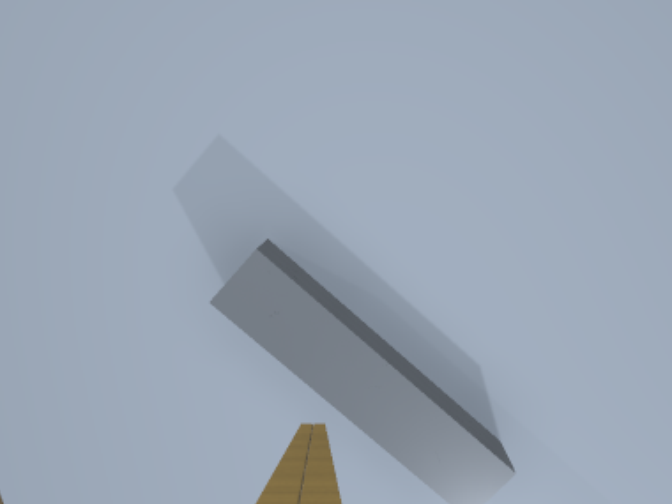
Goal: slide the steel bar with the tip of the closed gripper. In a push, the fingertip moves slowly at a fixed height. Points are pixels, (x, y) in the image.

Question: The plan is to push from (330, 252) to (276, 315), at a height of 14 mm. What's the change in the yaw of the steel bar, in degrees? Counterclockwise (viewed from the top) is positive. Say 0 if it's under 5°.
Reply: 19
